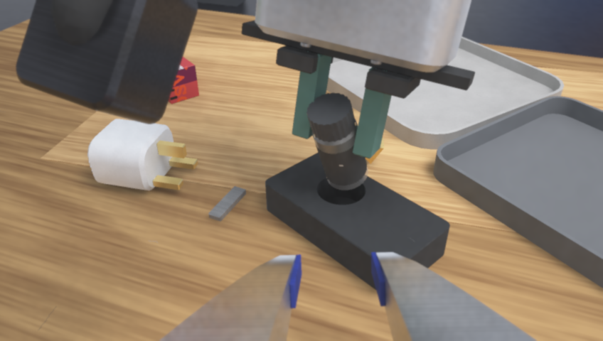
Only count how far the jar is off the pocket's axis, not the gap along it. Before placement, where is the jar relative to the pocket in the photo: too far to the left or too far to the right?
It's too far to the right.
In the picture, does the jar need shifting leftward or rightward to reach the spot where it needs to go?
It needs shifting leftward.
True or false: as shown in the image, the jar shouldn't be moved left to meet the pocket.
False
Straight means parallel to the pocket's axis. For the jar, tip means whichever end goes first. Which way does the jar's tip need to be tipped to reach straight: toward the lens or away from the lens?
Toward the lens, by 16°.
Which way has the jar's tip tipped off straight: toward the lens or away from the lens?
Away from the lens, by 16°.
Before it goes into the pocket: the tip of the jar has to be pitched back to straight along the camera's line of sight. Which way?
Toward the lens
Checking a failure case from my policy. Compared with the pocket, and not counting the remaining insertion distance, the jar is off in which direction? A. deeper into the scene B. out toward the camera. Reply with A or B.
A
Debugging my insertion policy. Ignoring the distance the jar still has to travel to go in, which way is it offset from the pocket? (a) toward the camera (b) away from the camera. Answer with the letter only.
b
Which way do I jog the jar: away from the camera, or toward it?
toward
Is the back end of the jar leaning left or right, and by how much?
Left, 12°
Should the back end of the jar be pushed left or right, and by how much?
Right, 12°
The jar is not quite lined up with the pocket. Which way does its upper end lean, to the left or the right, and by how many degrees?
To the left, 12°
